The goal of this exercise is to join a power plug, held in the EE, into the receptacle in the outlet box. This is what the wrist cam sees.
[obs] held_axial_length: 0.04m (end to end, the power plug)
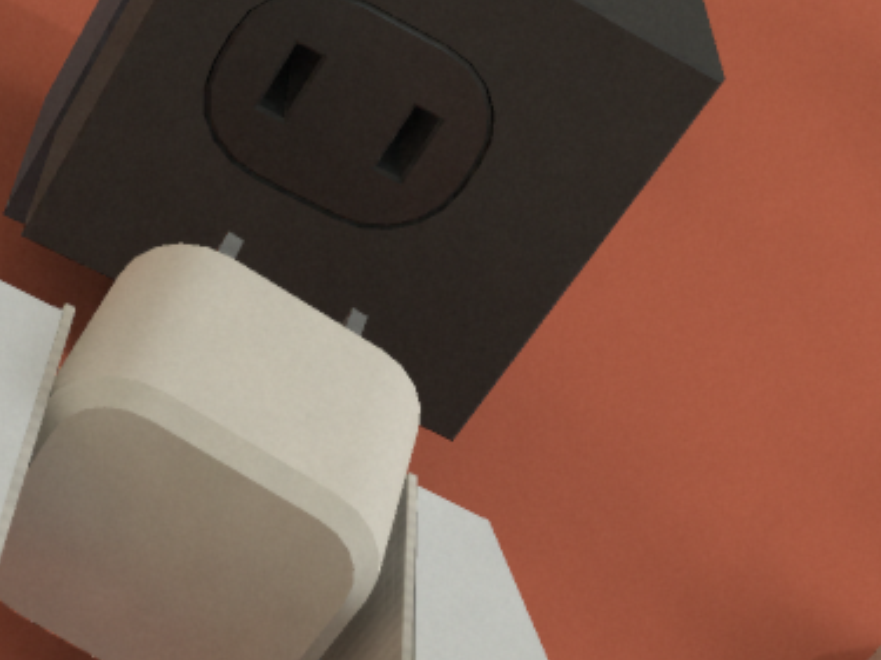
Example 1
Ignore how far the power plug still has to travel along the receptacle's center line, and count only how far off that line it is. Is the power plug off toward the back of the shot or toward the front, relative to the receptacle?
Toward the back

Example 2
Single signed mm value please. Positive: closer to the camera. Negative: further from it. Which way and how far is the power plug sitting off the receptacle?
-8.8

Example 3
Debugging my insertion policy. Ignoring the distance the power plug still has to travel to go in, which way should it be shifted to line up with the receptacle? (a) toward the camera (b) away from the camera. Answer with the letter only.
a

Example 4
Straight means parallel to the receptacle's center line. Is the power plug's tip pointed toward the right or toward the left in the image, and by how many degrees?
Toward the right, 8.4°

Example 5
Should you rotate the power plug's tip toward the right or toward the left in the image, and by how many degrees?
Toward the left, 8.4°

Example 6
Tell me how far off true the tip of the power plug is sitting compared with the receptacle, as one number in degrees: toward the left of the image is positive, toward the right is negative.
-8.4°

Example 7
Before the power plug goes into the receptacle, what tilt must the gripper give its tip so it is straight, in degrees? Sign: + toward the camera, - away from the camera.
+3.4°

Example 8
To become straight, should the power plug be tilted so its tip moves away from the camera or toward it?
It should be tilted so its tip moves toward the camera.

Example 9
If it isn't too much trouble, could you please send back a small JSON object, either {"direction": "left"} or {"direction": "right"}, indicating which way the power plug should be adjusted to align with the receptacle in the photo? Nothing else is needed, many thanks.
{"direction": "right"}

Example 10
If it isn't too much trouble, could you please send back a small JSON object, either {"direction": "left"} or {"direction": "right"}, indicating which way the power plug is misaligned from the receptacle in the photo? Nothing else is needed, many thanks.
{"direction": "left"}
